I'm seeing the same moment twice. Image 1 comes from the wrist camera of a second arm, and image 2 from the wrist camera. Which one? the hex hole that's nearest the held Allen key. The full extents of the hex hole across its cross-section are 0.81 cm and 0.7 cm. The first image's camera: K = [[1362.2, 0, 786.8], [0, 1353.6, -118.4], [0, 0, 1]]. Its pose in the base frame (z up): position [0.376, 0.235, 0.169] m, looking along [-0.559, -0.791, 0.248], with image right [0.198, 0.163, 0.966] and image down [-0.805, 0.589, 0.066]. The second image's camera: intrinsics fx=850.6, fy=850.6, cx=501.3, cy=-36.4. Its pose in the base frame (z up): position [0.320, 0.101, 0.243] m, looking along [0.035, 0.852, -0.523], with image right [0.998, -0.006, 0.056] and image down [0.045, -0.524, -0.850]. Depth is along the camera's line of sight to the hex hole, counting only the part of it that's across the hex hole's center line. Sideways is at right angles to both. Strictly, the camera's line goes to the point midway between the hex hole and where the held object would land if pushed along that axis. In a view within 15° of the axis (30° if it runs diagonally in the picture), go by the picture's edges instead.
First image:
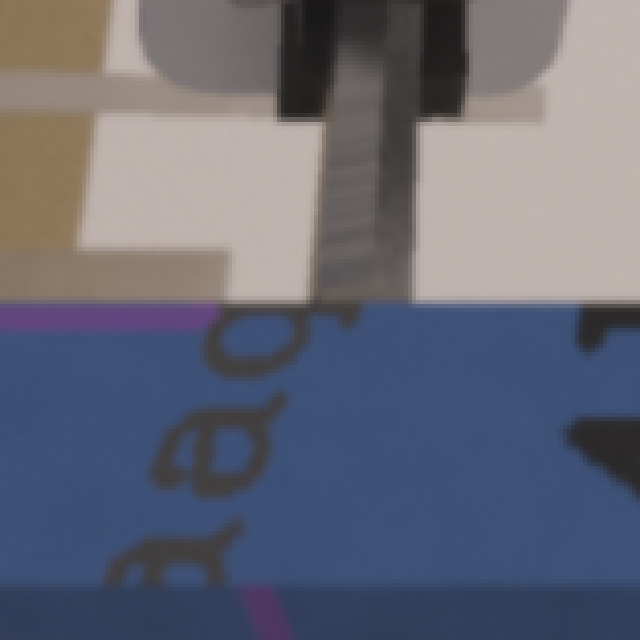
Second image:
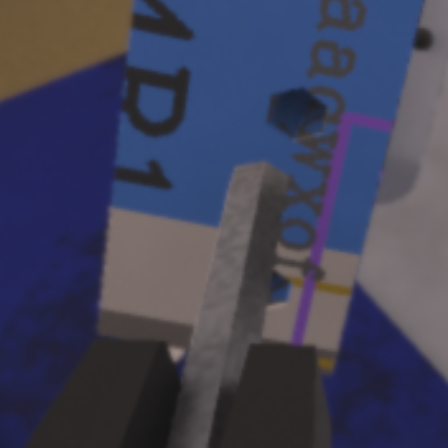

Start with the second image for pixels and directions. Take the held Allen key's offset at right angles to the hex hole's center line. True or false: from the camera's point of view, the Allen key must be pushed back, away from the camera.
False

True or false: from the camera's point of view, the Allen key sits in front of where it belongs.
False

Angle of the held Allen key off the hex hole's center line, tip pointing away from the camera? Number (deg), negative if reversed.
-9

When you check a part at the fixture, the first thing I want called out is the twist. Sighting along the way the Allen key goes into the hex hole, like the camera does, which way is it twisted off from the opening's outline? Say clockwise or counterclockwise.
clockwise

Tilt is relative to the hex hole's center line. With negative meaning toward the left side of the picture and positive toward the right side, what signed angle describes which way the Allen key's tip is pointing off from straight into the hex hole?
-8°

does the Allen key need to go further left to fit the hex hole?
no

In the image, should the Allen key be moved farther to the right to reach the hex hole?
Yes
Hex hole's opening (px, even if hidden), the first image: (364,431)
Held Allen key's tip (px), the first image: (358,316)
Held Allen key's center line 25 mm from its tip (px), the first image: (376,45)
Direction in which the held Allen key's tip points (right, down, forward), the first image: [0.18, 0.65, -0.74]
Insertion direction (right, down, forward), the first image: [0.00, 0.57, -0.82]
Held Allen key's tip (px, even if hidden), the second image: (259,179)
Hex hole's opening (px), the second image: (297,114)
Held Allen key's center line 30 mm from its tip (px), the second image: (207,428)
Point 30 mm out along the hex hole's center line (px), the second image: (233,280)
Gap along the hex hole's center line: 10.0 mm
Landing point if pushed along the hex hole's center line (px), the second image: (278,132)
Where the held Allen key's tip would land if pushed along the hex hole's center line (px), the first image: (316,450)
